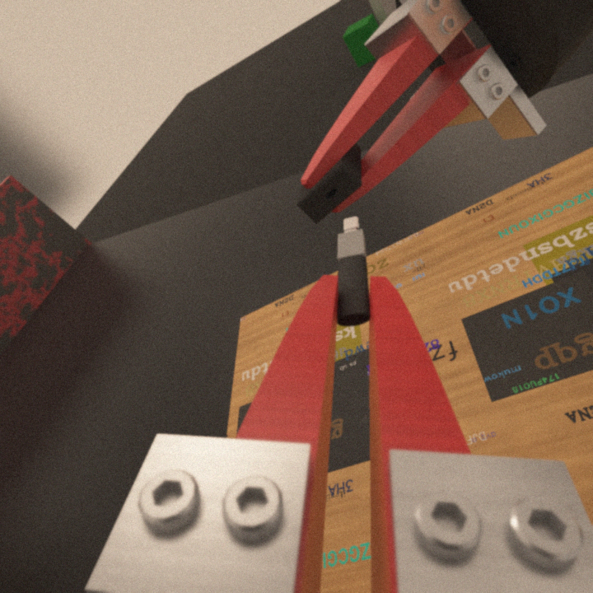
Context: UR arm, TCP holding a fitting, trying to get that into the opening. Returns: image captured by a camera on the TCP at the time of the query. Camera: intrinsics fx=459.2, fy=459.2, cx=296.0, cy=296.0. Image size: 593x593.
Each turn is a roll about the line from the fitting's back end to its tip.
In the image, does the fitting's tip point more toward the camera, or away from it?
away
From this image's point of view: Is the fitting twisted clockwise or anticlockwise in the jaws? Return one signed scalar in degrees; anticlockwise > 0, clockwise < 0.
13
